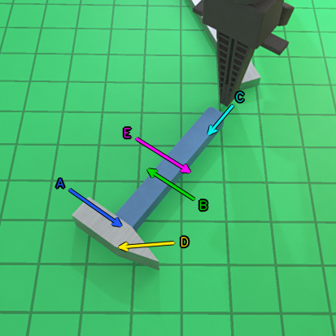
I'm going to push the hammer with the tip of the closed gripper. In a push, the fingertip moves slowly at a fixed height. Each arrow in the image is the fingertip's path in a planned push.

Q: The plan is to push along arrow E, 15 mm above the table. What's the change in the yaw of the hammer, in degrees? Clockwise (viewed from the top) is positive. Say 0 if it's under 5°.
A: 21
